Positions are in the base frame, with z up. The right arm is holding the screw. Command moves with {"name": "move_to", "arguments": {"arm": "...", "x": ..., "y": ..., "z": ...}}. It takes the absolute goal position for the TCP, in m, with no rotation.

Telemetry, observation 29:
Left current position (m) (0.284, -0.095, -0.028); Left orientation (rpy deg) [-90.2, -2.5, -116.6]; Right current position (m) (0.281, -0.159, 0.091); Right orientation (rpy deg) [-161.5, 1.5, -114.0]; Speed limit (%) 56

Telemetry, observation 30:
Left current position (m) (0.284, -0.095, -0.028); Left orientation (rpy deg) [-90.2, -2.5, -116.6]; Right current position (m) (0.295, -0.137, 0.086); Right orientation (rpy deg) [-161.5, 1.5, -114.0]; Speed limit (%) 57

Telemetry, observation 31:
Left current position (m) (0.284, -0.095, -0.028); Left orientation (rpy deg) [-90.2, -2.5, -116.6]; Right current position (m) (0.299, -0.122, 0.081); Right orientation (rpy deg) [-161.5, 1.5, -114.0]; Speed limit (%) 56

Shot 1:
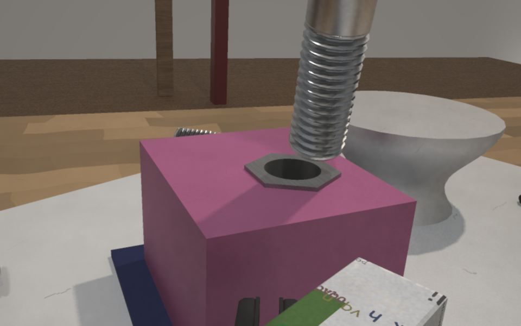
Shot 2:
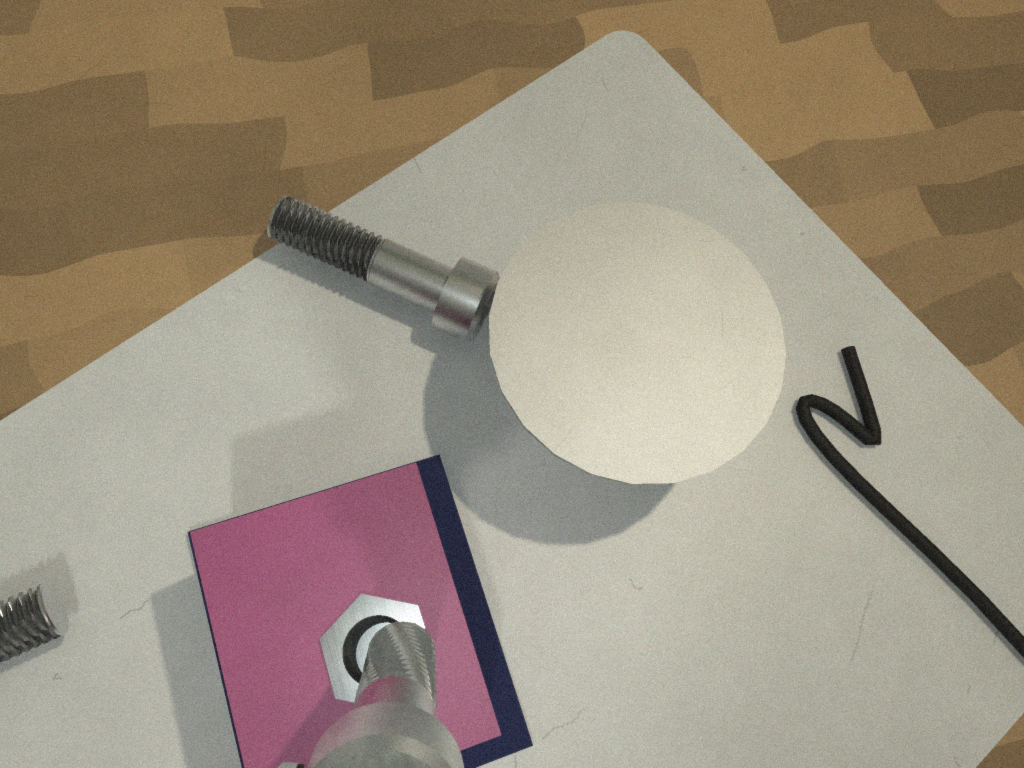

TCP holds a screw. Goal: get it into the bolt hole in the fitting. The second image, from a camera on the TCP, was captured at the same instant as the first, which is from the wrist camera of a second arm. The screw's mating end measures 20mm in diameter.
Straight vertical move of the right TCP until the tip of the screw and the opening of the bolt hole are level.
{"name": "move_to", "arguments": {"arm": "right", "x": 0.299, "y": -0.122, "z": 0.072}}

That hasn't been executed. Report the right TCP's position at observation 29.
(0.281, -0.159, 0.091)

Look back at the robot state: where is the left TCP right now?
(0.284, -0.095, -0.028)

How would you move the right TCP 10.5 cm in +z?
{"name": "move_to", "arguments": {"arm": "right", "x": 0.299, "y": -0.122, "z": 0.186}}
